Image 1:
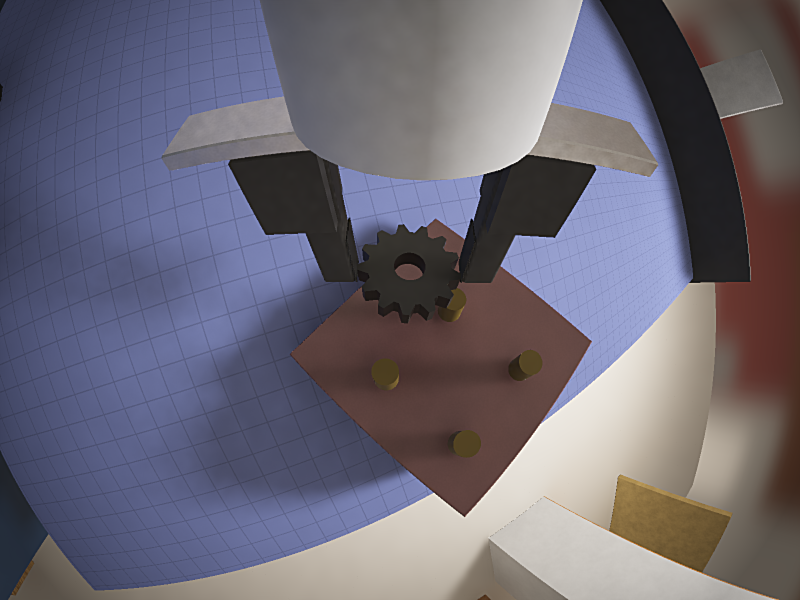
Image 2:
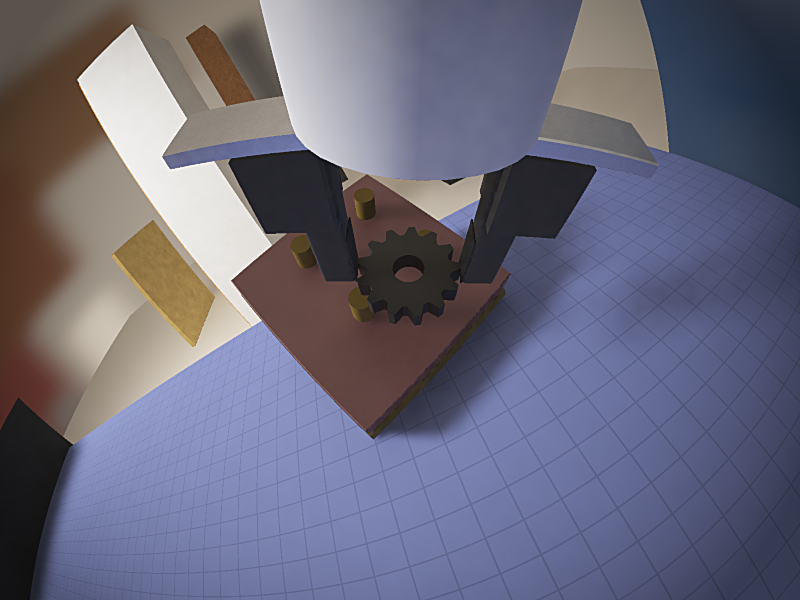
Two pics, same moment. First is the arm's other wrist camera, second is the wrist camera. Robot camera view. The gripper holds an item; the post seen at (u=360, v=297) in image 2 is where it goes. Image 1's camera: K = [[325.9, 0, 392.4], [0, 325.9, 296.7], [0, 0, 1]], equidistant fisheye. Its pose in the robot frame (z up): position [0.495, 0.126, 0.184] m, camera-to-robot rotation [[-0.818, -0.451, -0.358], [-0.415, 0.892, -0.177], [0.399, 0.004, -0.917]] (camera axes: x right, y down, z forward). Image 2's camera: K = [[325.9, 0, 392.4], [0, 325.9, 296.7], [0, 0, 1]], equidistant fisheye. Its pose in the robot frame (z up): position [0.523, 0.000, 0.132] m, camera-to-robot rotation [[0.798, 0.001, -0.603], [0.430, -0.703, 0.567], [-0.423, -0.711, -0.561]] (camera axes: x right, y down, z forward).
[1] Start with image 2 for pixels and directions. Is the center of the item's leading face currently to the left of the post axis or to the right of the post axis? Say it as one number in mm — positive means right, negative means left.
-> 23
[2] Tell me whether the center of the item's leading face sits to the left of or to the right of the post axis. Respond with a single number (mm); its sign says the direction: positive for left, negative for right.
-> -23
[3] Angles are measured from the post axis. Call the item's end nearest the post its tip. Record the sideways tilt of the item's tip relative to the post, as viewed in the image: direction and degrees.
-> Right, 2°
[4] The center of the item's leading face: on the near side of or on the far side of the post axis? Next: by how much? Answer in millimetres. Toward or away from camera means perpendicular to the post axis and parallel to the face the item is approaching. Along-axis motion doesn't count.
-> near side, 4 mm
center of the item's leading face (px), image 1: (408, 276)
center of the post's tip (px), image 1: (454, 298)
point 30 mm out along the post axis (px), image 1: (465, 269)
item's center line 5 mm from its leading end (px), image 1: (409, 271)
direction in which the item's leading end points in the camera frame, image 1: [-0.03, 0.41, 0.91]
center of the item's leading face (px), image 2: (408, 279)
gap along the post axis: 21 mm
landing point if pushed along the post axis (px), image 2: (407, 300)
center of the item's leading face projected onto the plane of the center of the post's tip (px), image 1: (406, 296)
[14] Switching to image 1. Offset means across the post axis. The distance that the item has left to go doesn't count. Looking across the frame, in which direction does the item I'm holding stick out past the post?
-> To the left.
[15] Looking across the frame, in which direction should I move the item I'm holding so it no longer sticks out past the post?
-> To the right.
